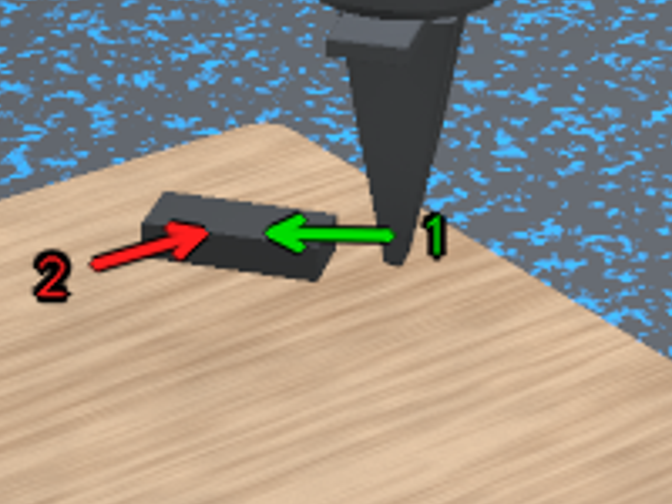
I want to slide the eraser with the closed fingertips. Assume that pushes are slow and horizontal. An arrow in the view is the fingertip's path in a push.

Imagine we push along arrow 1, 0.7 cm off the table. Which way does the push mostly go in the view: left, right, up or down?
left

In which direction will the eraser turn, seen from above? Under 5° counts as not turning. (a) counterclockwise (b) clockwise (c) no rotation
c
